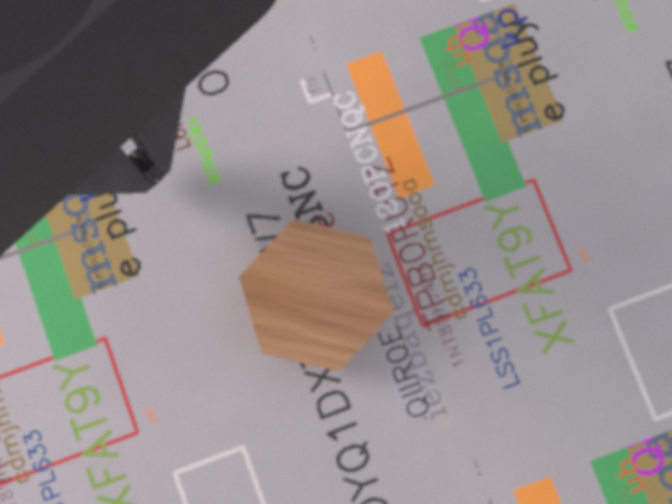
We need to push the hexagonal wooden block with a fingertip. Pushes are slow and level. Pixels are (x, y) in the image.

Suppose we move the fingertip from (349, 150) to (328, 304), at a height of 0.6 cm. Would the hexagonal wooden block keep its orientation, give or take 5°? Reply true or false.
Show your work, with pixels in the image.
In the image, it goes mostly down.
The center of mass is at (316, 296).
The push's line passes right of the center of mass.
Pushing down, right of the center of mass, turns it clockwise.
Answer: false
